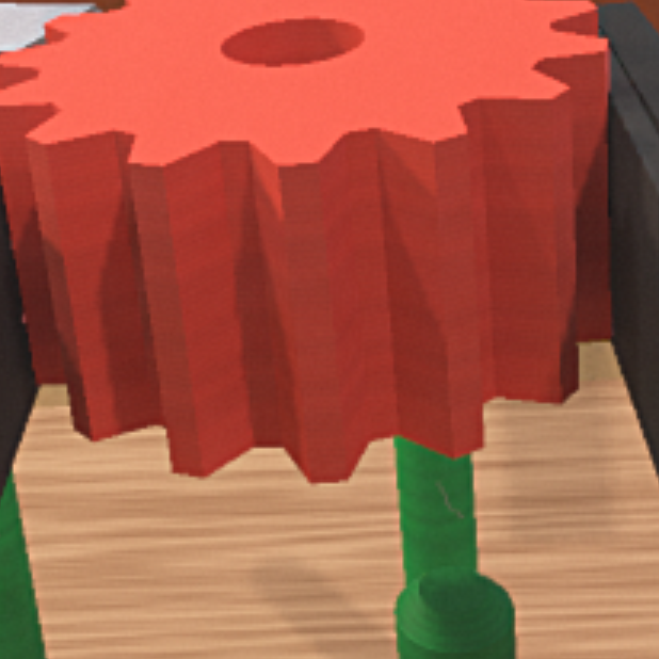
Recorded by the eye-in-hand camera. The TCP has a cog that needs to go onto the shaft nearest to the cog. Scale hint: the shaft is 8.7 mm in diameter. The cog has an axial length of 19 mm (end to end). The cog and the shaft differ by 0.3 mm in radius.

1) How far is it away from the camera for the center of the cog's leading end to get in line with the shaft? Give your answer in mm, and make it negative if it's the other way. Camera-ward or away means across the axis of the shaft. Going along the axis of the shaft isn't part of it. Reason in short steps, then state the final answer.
Lower end at (318, 307), shaft at (452, 588)
Gap along the axis ≈ 23.4 mm
Pushed straight on, it lands at (345, 590)
Its miss has a component of 3.5 px further from the camera
Scale that way ≈ 9.44 px/mm
Offset = 3.5 / 9.44 = 0.4 mm
=> -0.4
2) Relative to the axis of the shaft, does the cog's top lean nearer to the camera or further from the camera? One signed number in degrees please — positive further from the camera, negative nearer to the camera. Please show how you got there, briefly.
If it were straight, the cog would be seen about 61° from end-on
It's seen about 61° from end-on
Its top leans 61 - 61 = 0°
=> 0
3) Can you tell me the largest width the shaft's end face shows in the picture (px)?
69 px
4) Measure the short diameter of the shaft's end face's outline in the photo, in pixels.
47 px
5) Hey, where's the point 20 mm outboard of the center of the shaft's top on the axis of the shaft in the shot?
(437, 347)
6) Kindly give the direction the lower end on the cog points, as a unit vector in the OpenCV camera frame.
[0.10, 0.94, 0.32]
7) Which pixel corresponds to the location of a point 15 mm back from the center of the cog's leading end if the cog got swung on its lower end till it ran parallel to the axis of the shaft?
(299, 101)
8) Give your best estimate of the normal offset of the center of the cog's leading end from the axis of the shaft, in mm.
7.8 mm
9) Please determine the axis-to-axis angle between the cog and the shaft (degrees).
0°
